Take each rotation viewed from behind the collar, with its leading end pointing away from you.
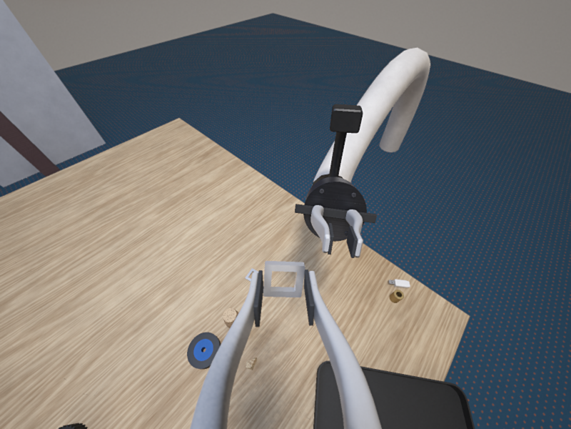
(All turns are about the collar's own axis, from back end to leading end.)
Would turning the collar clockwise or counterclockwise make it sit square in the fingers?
counterclockwise
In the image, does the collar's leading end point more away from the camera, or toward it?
away
